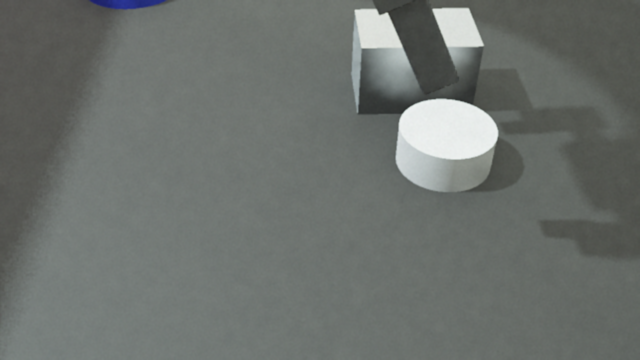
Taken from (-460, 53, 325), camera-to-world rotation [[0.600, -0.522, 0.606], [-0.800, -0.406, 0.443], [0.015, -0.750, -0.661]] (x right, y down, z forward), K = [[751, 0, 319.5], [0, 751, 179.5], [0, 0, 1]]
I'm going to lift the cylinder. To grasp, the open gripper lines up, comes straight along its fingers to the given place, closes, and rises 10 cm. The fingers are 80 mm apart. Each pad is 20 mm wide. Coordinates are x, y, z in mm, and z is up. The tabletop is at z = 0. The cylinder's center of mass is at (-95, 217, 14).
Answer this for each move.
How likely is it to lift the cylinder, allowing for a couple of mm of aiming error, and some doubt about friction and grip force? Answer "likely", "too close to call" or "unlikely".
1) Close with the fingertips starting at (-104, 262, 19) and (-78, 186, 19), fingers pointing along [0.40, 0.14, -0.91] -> likely
